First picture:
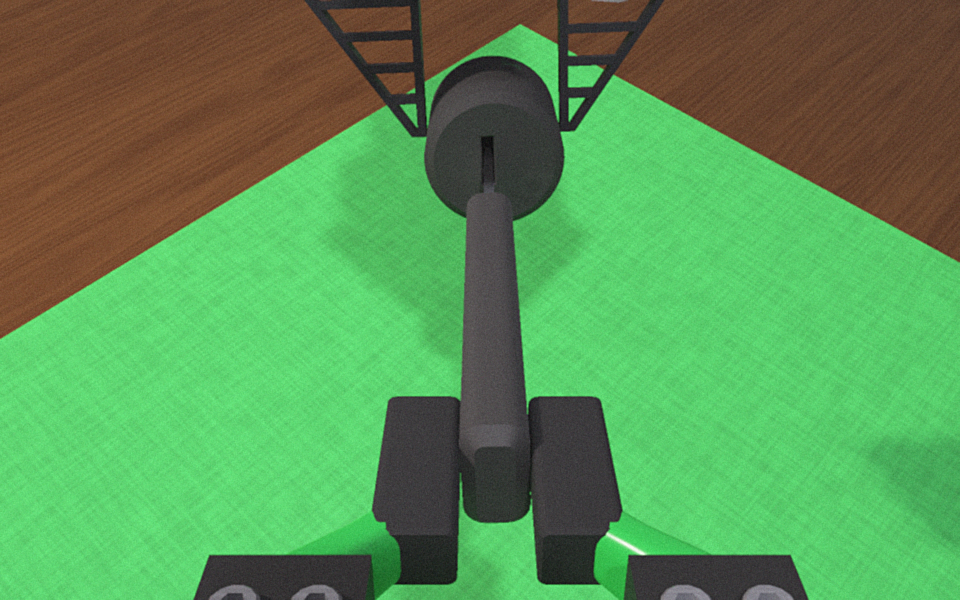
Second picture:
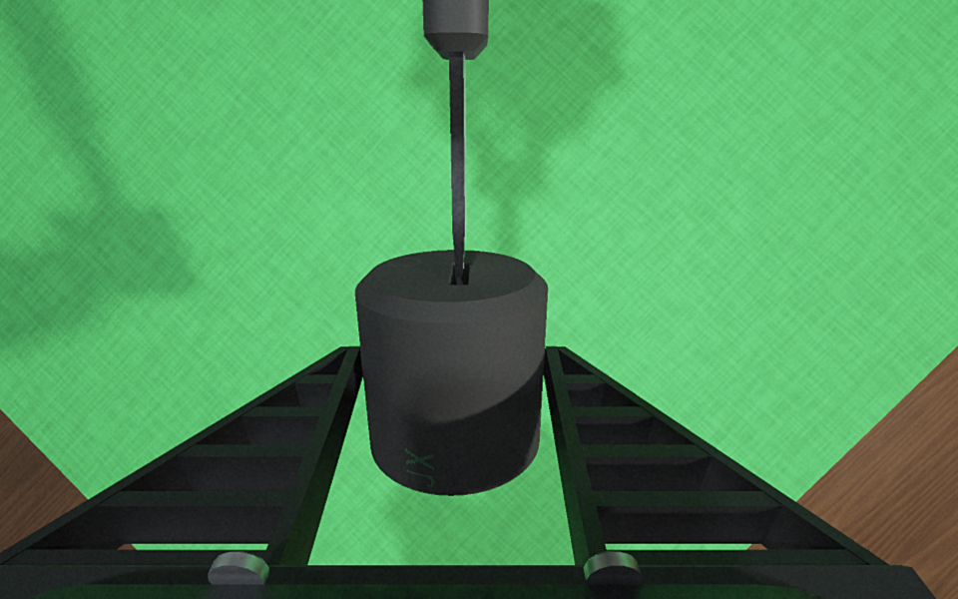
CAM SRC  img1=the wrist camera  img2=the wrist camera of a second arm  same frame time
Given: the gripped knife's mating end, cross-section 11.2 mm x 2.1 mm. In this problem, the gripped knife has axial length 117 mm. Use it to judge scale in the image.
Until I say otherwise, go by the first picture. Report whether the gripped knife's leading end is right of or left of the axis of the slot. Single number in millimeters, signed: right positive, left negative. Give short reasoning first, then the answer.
Leading end at [488, 167], slot at [488, 160]
Gap along the axis ≈ 0.4 mm
Pushed straight in, it lands at [488, 166]
Its miss has a component of 0.4 px right
Scale that way ≈ 4.08 px/mm
Offset = 0.4 / 4.08 = 0.1 mm
So: 0.1

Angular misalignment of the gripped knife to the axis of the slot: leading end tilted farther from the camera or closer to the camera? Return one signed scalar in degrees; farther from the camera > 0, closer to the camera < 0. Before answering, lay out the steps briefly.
Leading end at [488, 167]
50 mm back along its center line: [490, 259]
If it were straight, that would be at [491, 259]
The difference has a component of 0.0 px farther from the camera
At about 4.54 px/mm, that's 0.0 / 4.54 = 0.0 mm
Its rear end leans asin(0.0 / 50) = 0° that way
So: 0

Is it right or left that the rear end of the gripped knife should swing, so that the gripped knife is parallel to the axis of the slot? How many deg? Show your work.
Leading end at [488, 167]
50 mm back along its center line: [490, 259]
If it were straight, that would be at [491, 259]
The difference has a component of 0.6 px left
At about 5.07 px/mm, that's 0.6 / 5.07 = 0.1 mm
Its rear end leans asin(0.1 / 50) = 0° that way
So: 0°

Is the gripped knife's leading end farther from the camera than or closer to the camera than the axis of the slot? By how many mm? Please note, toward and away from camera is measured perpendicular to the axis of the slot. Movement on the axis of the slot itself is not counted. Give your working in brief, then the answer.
The first picture: leading end at [488, 167], slot at [488, 160]
The second picture: leading end at [460, 267], slot at [460, 272]
Let g be the gap along the axis, d the offset away from the first picture's camera, and s the offset to the right in the first picture
s ≈ 0.1 mm
In the first picture it looks 1.7 mm out along the axis: 0.35 g + 0.94 d = 1.7
In the second picture it looks 0.9 mm out along the axis: 0.95 g + 0.31 d + 0.01 s = 0.9
Solving: g = 0.4 mm, d = 1.7 mm
So: Farther, 1.7 mm

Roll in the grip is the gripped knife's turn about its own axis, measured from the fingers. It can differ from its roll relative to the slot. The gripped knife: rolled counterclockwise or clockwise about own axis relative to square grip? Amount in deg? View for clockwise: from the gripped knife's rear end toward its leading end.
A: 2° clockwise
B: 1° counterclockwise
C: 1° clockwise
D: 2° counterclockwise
D

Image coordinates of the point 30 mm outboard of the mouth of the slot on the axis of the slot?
[489, 209]

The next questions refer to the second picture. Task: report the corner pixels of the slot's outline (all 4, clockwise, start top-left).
[453, 263], [469, 263], [468, 284], [450, 284]

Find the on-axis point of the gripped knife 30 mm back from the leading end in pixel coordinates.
[458, 88]

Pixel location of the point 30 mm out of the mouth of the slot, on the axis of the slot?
[457, 90]

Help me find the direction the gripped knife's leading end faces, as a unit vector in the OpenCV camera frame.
[0.00, 0.93, 0.36]

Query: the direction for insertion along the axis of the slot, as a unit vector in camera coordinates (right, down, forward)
[0.00, 0.93, 0.36]

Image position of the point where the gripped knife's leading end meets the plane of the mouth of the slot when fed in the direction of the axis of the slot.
[460, 270]
